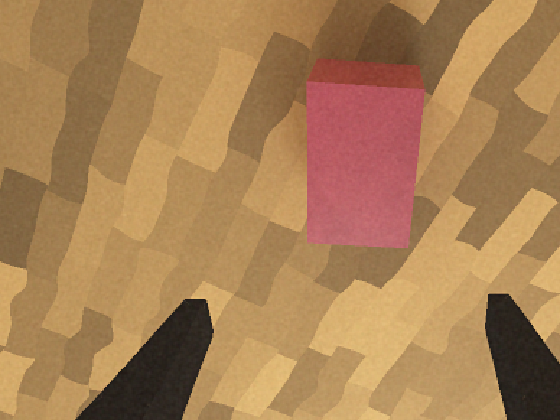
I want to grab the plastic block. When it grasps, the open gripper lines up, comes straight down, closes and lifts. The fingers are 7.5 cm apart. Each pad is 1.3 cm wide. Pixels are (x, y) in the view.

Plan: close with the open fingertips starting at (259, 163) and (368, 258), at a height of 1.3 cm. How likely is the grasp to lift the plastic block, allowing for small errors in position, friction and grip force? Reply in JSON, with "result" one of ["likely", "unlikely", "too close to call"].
{"result": "unlikely"}
